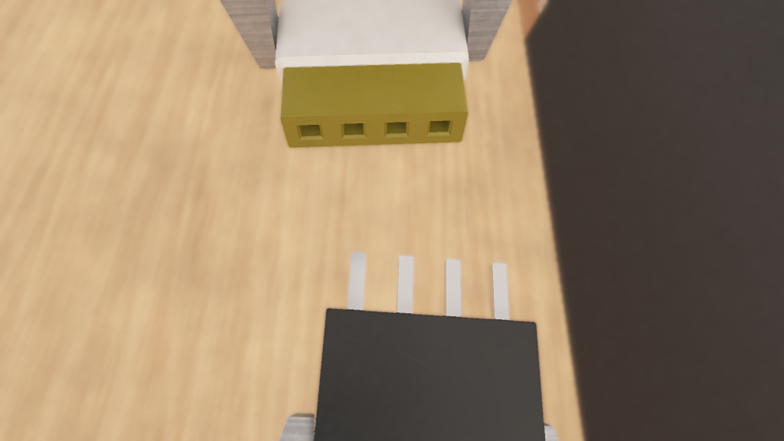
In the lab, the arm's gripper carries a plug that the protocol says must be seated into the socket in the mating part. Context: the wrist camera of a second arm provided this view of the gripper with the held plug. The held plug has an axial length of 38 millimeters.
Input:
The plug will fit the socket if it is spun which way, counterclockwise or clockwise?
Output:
counterclockwise

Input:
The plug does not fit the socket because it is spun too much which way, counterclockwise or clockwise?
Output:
clockwise

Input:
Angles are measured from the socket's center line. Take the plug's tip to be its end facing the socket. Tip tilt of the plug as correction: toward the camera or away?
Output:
As correction, the tip should be tilted 2° away from the camera.

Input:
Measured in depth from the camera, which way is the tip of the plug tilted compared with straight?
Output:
Toward the camera

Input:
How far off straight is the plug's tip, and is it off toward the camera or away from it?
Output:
2°, toward the camera

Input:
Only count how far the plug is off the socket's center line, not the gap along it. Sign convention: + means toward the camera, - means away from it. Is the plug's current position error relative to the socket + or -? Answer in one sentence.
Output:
The error is -.

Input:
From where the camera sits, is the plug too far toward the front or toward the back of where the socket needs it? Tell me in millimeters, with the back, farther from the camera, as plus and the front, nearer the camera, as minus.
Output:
+4.0 mm

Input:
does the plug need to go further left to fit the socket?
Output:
yes

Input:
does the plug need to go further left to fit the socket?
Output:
yes

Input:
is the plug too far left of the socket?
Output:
no

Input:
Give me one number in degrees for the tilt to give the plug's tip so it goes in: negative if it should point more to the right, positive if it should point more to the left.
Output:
+5°
